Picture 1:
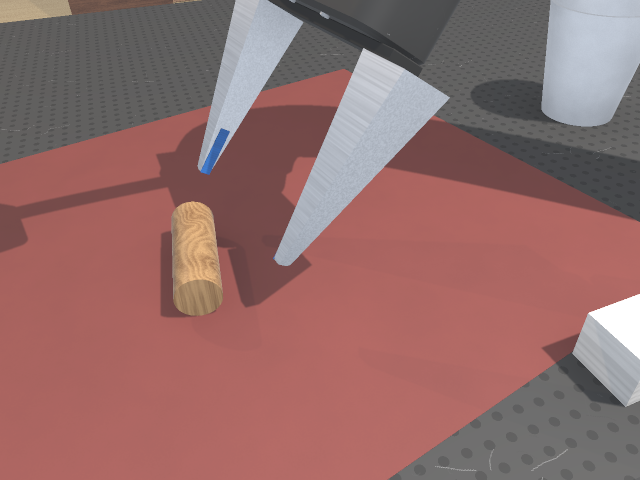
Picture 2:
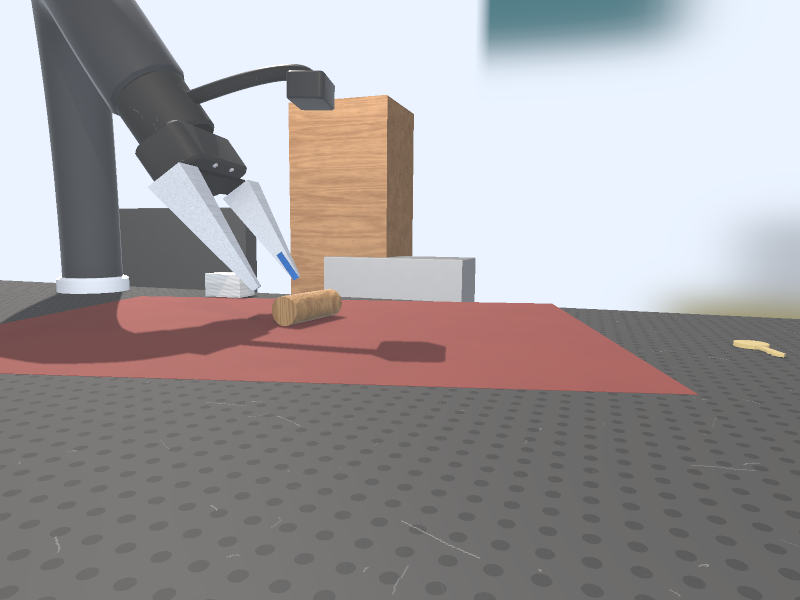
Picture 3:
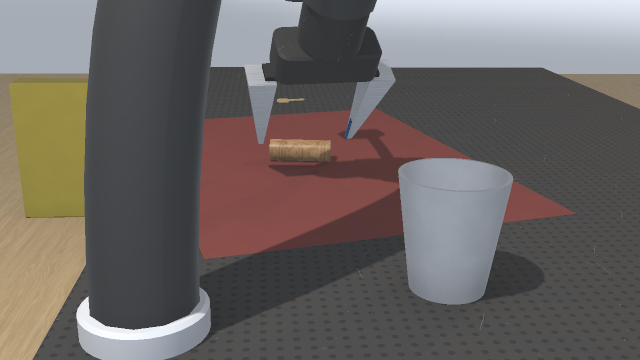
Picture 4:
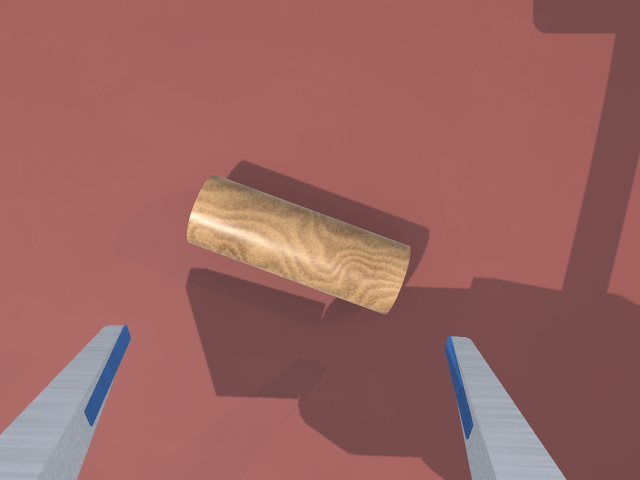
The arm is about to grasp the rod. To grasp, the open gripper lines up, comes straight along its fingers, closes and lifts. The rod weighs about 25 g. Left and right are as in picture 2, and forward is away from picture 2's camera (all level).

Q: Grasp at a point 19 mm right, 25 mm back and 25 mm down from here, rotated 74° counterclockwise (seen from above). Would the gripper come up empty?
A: No.
